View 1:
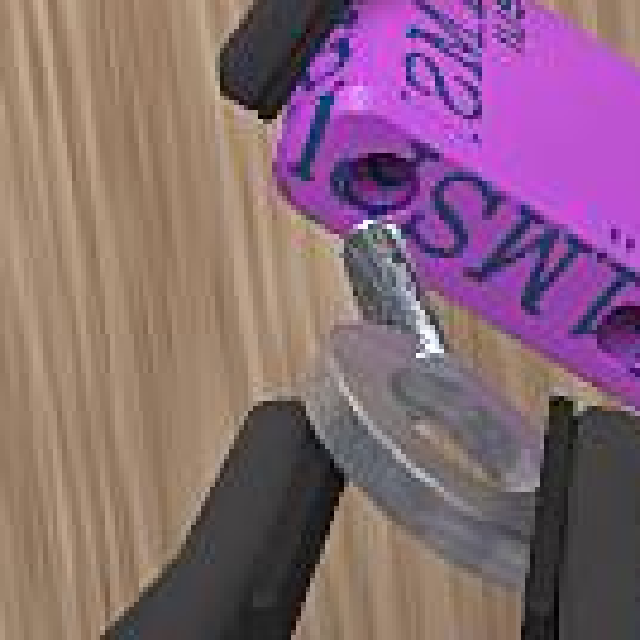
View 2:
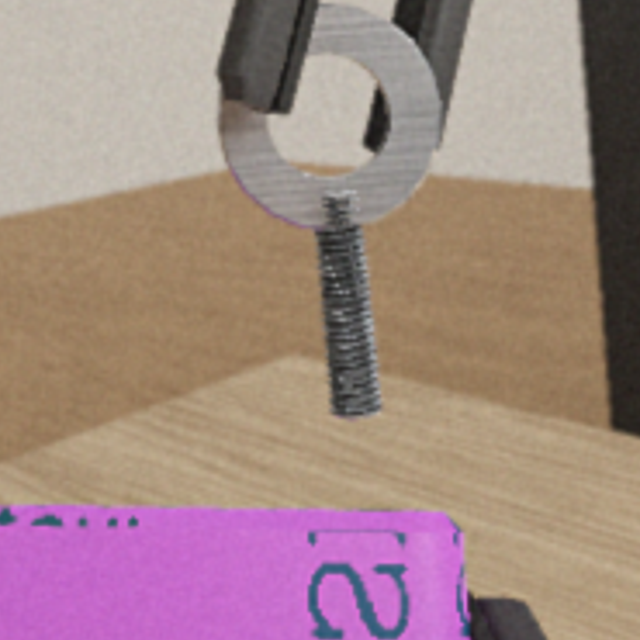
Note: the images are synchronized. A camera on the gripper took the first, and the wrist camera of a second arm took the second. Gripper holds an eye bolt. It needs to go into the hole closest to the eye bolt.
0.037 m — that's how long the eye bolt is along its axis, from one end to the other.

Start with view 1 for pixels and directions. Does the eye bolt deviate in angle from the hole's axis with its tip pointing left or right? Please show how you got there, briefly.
Tip at (372, 248)
30 mm back along its center line: (461, 477)
If it were straight, that would be at (334, 574)
The difference has a component of 115.3 px right
At about 16.21 px/mm, that's 115.3 / 16.21 = 7.1 mm
Its back end leans asin(7.1 / 30) = 14° that way, so its tip points left
So: Left

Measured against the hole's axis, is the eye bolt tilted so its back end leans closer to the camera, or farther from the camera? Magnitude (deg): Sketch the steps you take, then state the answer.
Tip at (372, 248)
30 mm back along its center line: (461, 477)
If it were straight, that would be at (334, 574)
The difference has a component of 82.4 px closer to the camera
At about 13.37 px/mm, that's 82.4 / 13.37 = 6.2 mm
Its back end leans asin(6.2 / 30) = 12° that way, so its tip points farther from the camera
So: 12° closer

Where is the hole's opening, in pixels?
(381, 185)

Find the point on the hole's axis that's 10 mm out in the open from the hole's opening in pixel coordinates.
(371, 267)

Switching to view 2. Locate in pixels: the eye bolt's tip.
(356, 412)

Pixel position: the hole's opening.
(357, 510)

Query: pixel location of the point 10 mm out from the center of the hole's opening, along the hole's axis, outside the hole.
(353, 390)

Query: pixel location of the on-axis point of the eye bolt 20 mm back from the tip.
(335, 190)

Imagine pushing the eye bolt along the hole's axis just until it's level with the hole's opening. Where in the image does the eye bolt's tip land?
(359, 510)

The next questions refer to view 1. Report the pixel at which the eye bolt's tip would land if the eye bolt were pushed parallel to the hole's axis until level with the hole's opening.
(380, 183)

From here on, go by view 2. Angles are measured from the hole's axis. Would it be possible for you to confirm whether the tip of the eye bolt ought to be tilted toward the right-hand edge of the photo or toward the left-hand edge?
It ought to be tilted toward the left-hand edge.

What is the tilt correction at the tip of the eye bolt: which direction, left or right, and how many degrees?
Left, 4°
